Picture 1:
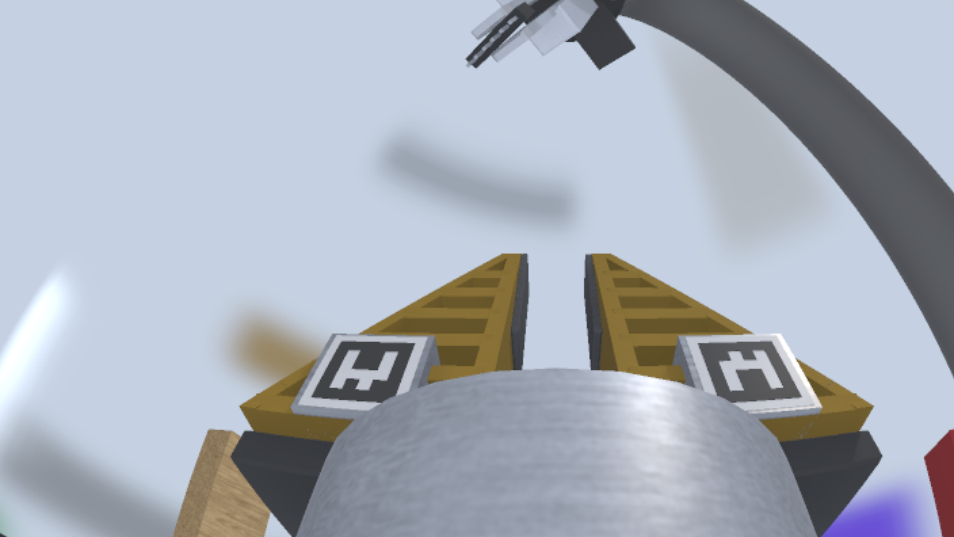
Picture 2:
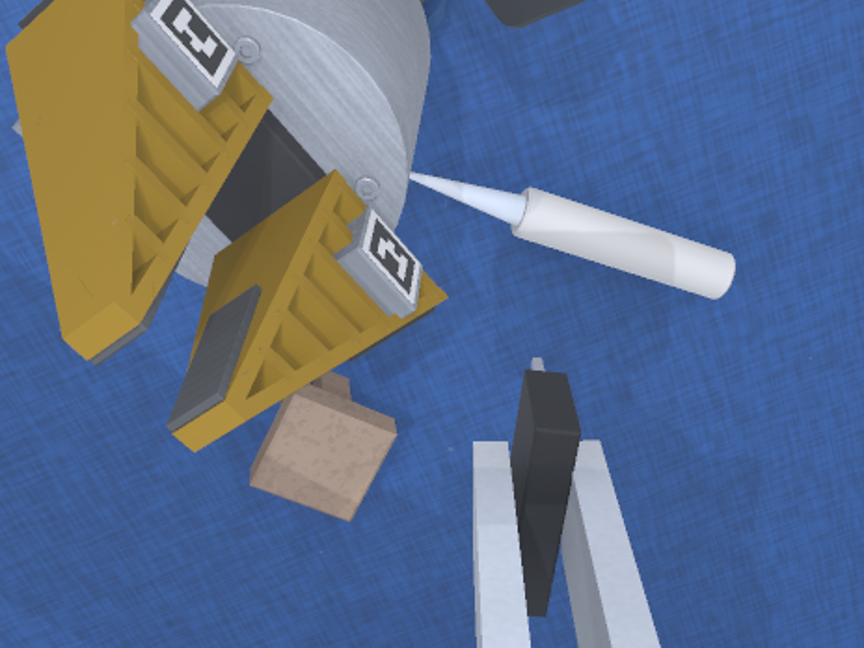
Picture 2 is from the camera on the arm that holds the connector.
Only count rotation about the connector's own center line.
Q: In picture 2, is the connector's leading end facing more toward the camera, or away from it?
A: away
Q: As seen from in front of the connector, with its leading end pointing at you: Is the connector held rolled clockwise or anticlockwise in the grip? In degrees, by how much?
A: anticlockwise, 7°
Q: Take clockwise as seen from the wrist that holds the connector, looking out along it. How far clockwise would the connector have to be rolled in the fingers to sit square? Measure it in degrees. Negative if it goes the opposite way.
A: -7
